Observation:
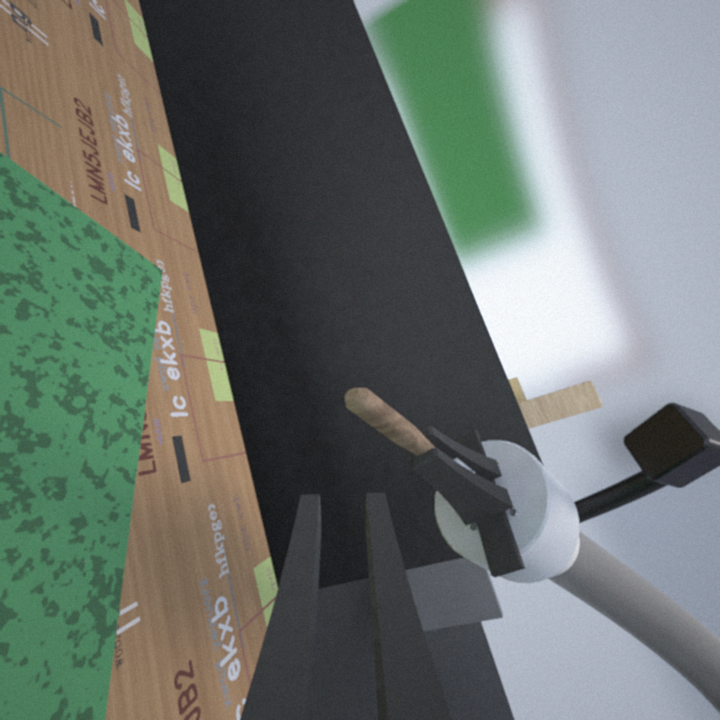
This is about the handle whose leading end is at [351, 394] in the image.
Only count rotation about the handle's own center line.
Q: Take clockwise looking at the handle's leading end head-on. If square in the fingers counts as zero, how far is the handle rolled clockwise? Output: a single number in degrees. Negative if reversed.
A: 19
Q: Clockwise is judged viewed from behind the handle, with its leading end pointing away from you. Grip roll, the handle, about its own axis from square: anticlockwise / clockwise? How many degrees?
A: 19 degrees anticlockwise
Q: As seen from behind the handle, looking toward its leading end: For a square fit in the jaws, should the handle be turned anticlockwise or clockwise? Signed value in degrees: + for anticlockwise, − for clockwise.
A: -19
